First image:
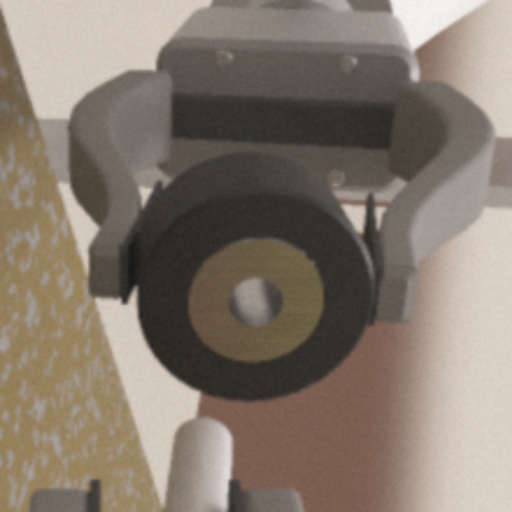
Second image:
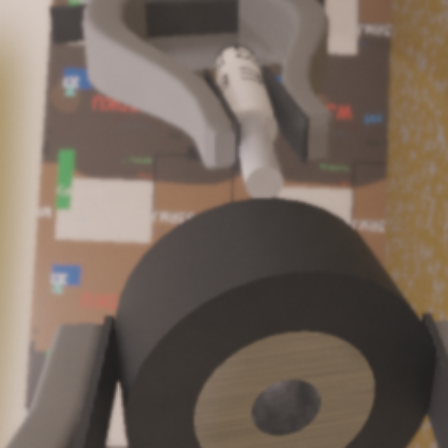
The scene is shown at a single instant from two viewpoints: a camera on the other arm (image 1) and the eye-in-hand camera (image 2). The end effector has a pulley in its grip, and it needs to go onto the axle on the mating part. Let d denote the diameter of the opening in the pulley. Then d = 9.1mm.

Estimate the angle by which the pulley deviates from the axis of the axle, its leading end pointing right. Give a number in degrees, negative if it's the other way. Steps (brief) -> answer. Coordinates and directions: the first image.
Leading end at (255,302)
10 mm back along its center line: (248,278)
If it were straight, that would be at (256,278)
The difference has a component of 7.3 px left
At about 5.66 px/mm, that's 7.3 / 5.66 = 1.3 mm
Its tail end leans asin(1.3 / 10) = 7° that way, so its leading end points right
So: 7
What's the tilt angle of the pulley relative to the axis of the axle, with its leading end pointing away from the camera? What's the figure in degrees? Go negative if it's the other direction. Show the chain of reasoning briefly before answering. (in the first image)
Leading end at (255,302)
10 mm back along its center line: (248,278)
If it were straight, that would be at (256,278)
The difference has a component of 0.2 px towards the camera
At about 5.13 px/mm, that's 0.2 / 5.13 = 0.0 mm
Its tail end leans asin(0.0 / 10) = 0° that way
So: 0
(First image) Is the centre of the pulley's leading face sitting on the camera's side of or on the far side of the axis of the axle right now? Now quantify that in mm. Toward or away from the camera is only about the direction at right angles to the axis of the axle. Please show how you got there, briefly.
The first image: leading end at (255,302), axle at (202,442)
The second image: leading end at (251,316), axle at (264,183)
Let g be the gap along the axis, d the offset away from the first image's camera, and s the offset to the right in the first image
s ≈ 6.6 mm
In the first image it looks 24.2 mm out along the axis: 0.56 g - 0.83 d + 0.04 s = 24.2
In the second image it looks 18.7 mm out along the axis: 0.45 g + 0.87 d - 0.2 s = 18.7
Solving: g = 43.5 mm, d = 0.5 mm
So: 0.5 mm to the far side
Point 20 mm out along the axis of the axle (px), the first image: (209,366)
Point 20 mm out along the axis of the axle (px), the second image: (276,233)
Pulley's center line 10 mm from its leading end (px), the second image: (267,358)
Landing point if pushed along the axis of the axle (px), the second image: (231,186)
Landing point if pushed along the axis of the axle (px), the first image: (254,448)
